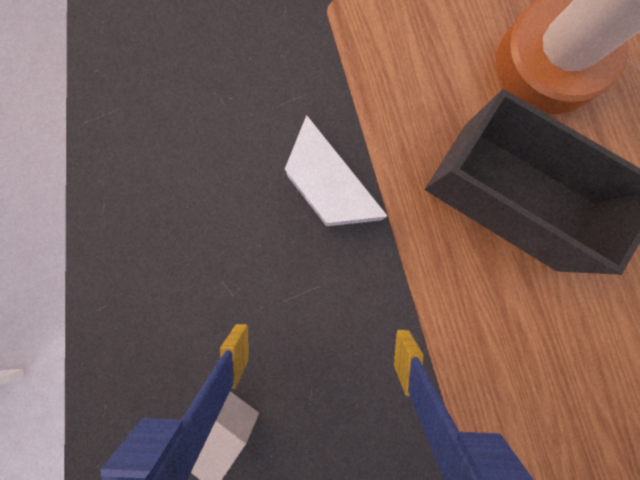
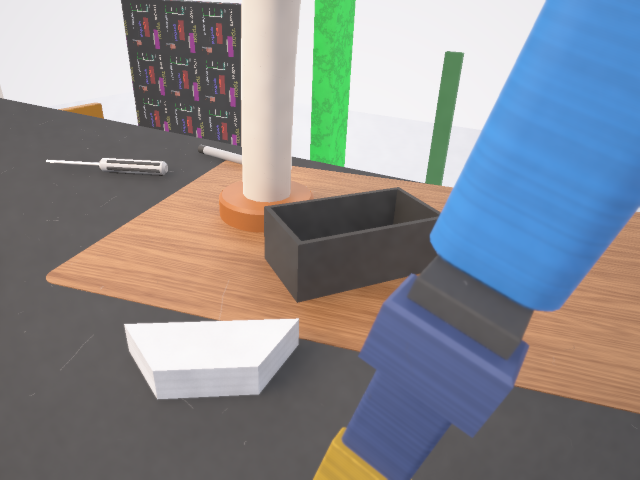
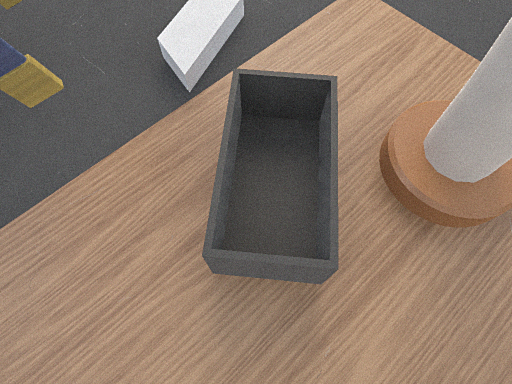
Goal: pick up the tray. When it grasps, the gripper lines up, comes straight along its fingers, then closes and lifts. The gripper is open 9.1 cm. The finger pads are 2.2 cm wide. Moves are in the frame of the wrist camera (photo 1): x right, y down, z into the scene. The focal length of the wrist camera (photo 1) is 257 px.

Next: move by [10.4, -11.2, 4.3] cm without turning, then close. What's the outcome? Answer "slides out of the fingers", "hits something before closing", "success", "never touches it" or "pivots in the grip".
success
